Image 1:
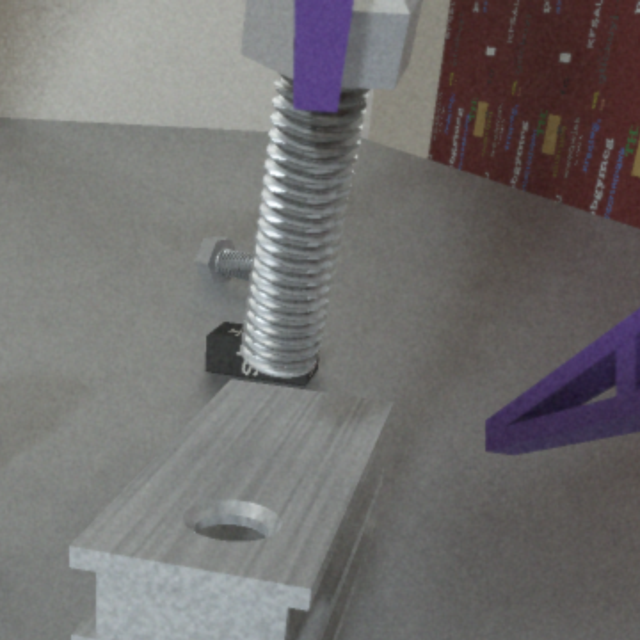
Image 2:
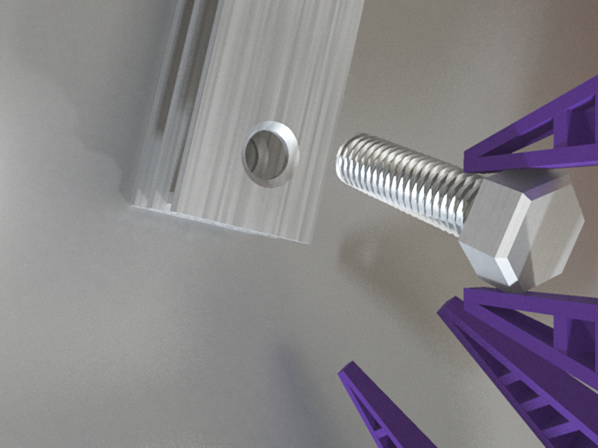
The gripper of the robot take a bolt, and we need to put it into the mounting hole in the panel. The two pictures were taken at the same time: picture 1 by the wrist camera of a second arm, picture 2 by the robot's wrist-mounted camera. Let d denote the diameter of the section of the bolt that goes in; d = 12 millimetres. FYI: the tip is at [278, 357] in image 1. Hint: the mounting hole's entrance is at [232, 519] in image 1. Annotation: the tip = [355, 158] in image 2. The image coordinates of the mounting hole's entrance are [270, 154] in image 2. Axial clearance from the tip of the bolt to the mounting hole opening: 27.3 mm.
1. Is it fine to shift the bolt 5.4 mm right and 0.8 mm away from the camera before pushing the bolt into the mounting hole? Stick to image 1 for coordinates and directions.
No. That move goes the wrong way. Tilt the bolt's back end 3.7° left and 15.3° away from the camera, pivoting on its tip. Shift the bolt 5.4 mm left and 0.8 mm away from the camera. Then slide it straight in.
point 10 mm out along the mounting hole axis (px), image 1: [236, 462]
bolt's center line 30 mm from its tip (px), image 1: [312, 150]
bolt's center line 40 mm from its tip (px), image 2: [500, 219]
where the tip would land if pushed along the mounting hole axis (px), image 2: [289, 159]
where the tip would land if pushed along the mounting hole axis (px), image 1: [265, 524]
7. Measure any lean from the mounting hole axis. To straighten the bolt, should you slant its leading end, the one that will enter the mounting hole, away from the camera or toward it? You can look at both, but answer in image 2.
away
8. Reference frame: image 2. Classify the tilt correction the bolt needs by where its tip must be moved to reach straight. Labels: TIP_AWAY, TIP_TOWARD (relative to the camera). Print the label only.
TIP_AWAY
